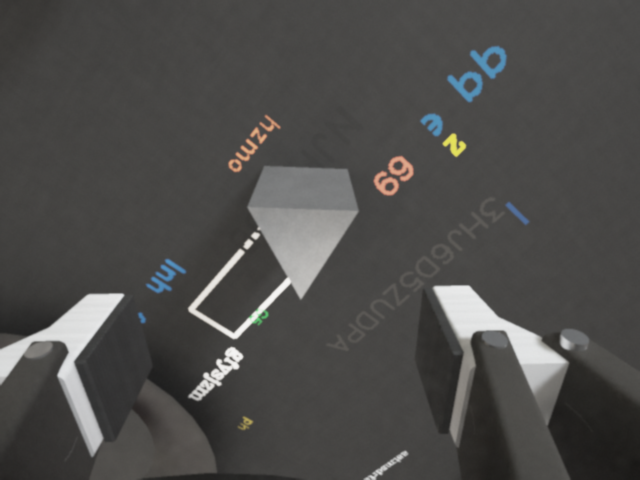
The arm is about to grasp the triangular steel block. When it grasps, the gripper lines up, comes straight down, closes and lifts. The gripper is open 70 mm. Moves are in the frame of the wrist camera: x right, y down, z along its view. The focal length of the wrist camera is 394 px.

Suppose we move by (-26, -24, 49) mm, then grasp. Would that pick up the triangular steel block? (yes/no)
no

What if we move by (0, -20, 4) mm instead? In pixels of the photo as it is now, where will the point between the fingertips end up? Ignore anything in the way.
(282, 250)

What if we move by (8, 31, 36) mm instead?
(313, 393)
